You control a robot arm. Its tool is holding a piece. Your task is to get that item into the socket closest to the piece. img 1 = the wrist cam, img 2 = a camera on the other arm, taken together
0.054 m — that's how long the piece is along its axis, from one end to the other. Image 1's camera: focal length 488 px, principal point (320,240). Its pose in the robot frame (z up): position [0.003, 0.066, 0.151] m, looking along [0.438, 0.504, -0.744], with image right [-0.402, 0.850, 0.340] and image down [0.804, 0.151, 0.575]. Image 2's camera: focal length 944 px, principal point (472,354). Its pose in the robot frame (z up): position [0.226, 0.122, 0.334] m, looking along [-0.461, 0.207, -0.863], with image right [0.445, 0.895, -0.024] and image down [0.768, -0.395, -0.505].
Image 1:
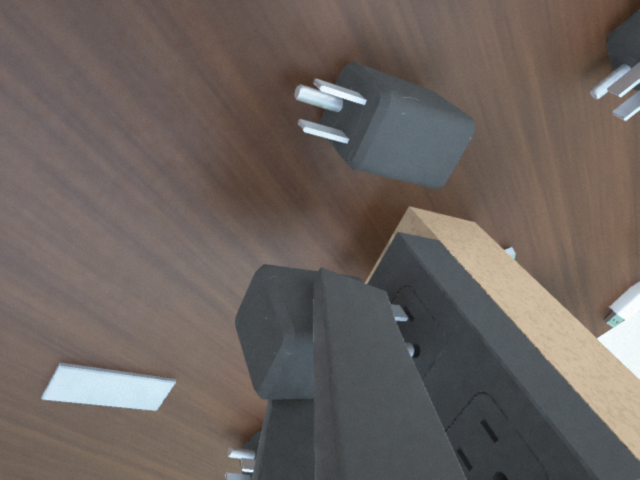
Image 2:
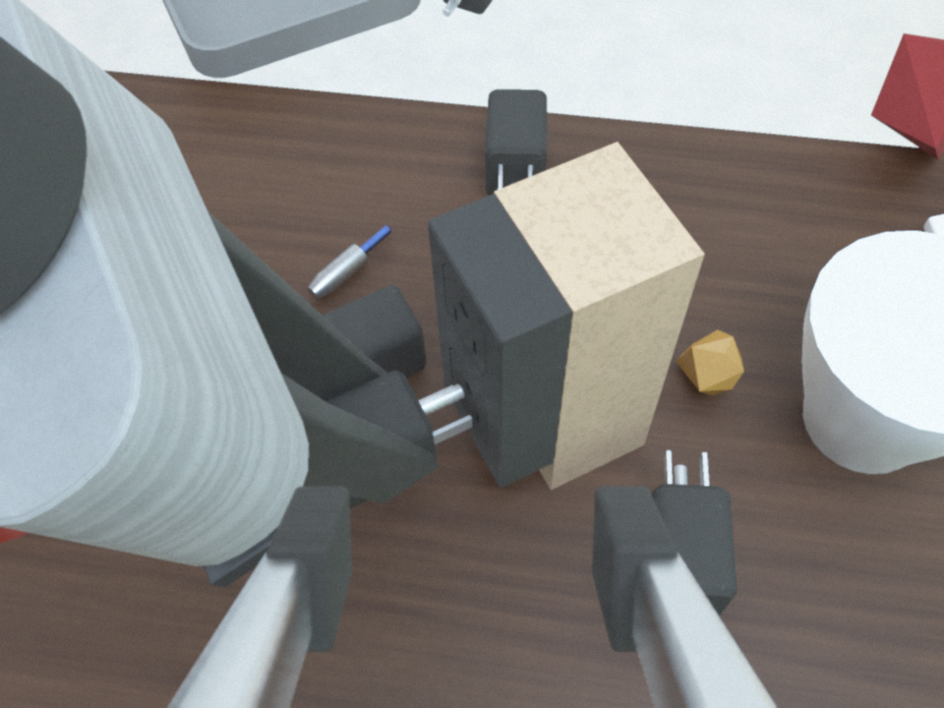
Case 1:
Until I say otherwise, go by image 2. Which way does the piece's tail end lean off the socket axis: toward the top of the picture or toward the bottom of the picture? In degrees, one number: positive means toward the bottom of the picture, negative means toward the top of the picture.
0.4

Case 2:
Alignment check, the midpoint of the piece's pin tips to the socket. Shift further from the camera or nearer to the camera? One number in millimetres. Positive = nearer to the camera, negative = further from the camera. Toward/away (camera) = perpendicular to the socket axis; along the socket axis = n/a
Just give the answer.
0

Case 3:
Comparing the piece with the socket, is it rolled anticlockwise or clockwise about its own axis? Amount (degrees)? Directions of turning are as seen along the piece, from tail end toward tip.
0.0°
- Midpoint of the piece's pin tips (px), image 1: (401,337)
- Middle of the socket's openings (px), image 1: (406,337)
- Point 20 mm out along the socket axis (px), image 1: (359,334)
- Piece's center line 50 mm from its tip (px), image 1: (268,329)
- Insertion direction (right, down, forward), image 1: [0.85, 0.15, 0.50]
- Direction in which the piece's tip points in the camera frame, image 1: [0.85, 0.15, 0.50]
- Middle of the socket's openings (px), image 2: (468,395)
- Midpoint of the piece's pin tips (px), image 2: (462,398)
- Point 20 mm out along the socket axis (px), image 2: (414,420)
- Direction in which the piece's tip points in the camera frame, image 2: [0.89, -0.40, 0.21]
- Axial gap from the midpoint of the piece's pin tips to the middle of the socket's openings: 2 mm
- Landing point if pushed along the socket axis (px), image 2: (468,395)
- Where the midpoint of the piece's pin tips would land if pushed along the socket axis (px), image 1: (406,337)

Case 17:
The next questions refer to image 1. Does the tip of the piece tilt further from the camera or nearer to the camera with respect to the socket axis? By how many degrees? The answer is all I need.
Nearer, 0.3°
